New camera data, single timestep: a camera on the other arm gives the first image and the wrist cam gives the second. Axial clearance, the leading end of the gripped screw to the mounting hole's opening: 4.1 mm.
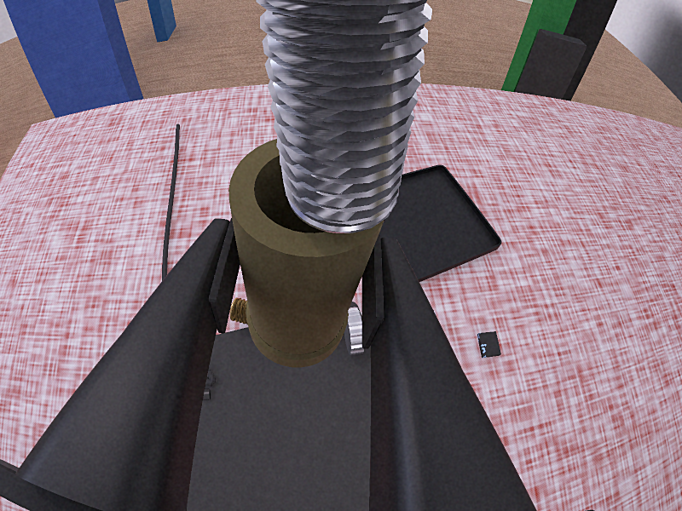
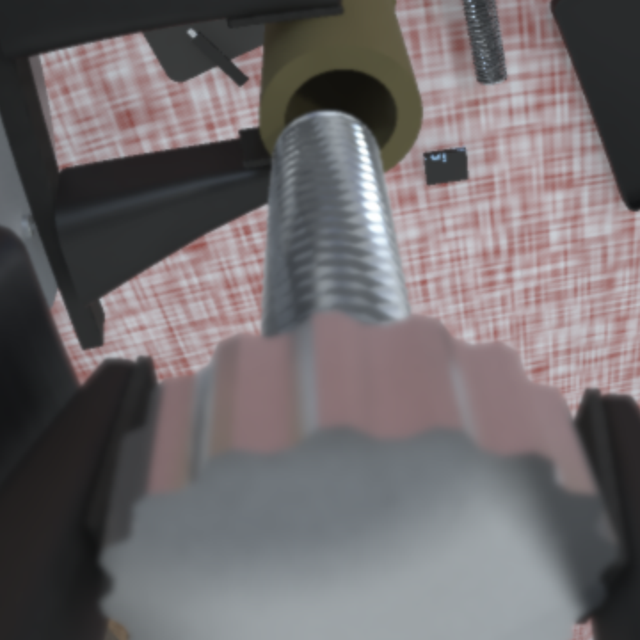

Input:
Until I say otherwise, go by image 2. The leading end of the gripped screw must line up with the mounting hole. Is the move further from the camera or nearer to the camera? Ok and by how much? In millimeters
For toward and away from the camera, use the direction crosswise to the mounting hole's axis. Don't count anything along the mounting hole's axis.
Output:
6 mm nearer
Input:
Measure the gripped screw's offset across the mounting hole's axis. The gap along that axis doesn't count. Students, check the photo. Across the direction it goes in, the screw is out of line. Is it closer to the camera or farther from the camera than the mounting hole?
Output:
Farther
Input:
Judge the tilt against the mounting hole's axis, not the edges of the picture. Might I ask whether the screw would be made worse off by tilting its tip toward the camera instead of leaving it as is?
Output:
No
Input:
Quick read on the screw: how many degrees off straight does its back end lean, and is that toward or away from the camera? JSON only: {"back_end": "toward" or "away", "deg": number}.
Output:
{"back_end": "toward", "deg": 7}
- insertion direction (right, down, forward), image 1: [-0.12, 0.51, 0.85]
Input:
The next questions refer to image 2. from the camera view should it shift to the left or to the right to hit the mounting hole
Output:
to the right
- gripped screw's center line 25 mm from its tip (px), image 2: (329, 223)
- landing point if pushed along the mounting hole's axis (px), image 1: (339, 204)
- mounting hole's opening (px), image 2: (341, 118)
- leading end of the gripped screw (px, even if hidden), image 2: (325, 157)
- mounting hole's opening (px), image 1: (309, 187)
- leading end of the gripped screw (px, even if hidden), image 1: (342, 189)
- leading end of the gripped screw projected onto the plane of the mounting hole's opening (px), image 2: (324, 145)
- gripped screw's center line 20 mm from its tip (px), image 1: (343, 95)
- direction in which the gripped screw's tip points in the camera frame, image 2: [-0.14, -0.69, 0.71]
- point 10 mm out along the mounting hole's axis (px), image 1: (314, 148)
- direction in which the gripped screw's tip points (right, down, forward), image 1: [0.01, 0.51, 0.86]
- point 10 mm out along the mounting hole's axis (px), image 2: (344, 146)
